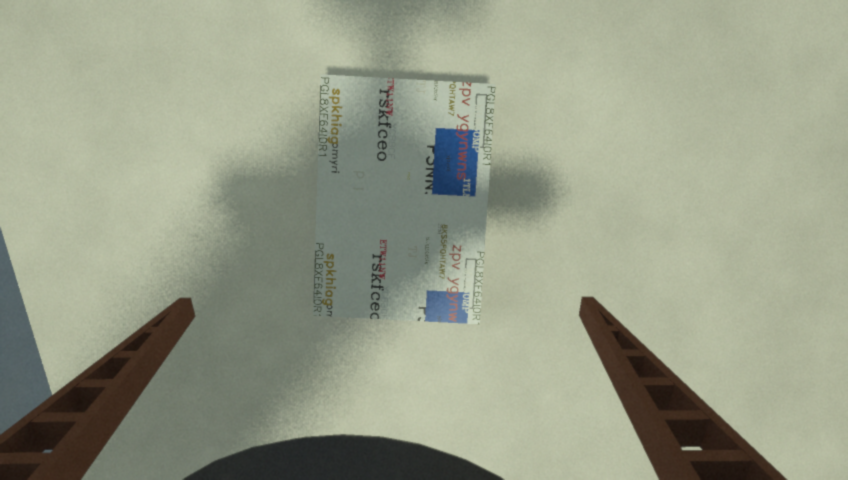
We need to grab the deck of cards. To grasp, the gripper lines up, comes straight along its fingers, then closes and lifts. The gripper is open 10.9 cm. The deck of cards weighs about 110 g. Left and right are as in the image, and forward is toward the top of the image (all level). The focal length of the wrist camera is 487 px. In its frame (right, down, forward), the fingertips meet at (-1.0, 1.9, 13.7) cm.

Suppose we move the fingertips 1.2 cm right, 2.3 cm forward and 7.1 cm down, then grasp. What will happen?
It's held firmly, and lifts cleanly.
